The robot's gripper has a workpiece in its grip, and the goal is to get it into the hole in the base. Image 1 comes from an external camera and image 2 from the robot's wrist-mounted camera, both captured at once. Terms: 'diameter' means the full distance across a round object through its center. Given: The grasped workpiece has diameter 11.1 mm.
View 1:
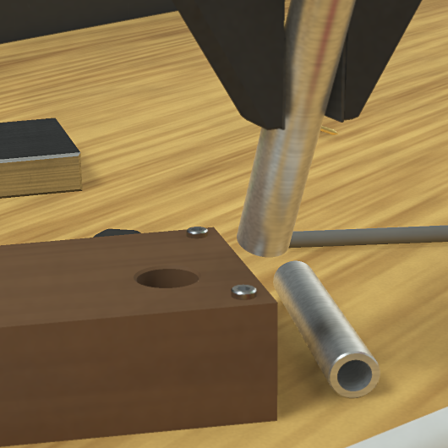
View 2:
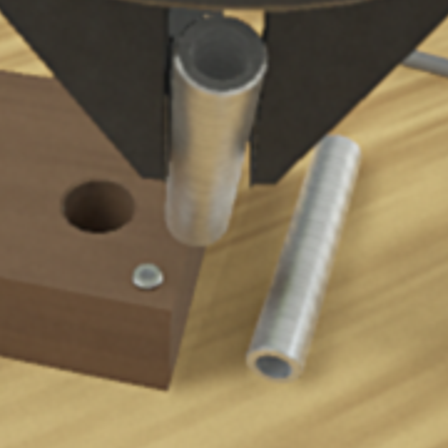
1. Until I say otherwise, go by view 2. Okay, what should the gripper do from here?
Swing the workpiece's rear end 22.5° to the far side, pivoting on its lower end. Move the workpiece 18 mm left and 10 mm to the far side. Then slide it straight in.
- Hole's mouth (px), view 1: [167, 276]
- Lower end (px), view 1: [262, 240]
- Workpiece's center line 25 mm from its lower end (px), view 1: [287, 142]
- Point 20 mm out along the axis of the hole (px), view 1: [164, 188]
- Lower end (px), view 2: [197, 216]
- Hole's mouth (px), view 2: [98, 204]
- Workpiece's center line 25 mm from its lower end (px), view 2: [205, 161]
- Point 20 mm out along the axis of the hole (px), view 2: [95, 126]
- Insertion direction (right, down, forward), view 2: [0.01, 0.71, 0.70]
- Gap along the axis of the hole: 8 mm
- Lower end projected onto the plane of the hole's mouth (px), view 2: [195, 247]
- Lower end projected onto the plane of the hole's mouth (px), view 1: [262, 277]
